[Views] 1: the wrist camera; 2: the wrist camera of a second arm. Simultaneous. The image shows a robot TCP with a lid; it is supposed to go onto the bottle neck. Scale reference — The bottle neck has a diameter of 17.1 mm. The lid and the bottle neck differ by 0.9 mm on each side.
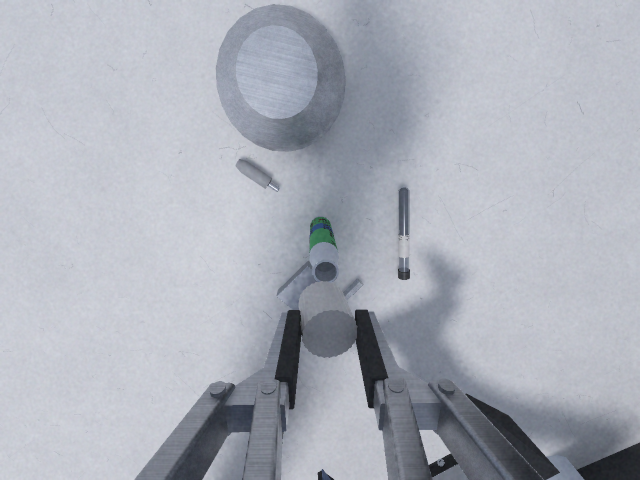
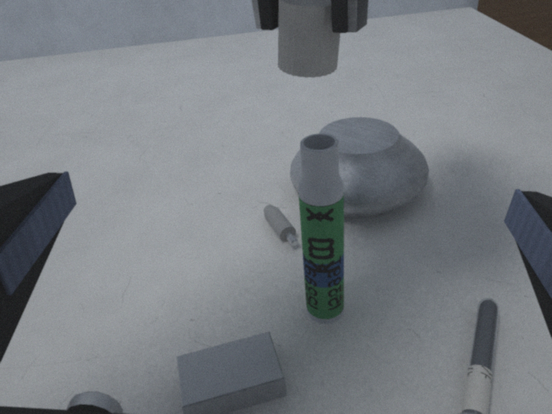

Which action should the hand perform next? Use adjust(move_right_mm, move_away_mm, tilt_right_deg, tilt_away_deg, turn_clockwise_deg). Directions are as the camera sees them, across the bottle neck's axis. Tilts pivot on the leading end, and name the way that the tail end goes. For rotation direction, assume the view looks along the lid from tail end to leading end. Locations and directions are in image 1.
adjust(3.8, -0.3, -6, 0, 0)
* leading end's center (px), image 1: (321, 302)
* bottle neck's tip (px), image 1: (325, 271)
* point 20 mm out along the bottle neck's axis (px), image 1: (327, 287)
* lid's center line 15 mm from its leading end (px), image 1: (326, 319)
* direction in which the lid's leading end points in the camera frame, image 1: [-0.13, -0.31, 0.94]
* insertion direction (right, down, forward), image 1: [-0.03, -0.32, 0.95]
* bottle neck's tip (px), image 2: (319, 142)
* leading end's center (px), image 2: (307, 65)
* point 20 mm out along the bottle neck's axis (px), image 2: (317, 99)
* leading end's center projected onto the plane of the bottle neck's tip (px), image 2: (310, 141)
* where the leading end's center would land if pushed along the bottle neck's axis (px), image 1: (319, 272)
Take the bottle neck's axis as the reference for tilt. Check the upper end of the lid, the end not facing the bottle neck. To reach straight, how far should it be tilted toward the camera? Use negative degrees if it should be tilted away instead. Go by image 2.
-2.4°
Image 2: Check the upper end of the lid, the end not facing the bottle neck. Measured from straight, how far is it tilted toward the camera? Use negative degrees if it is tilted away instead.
2.4°
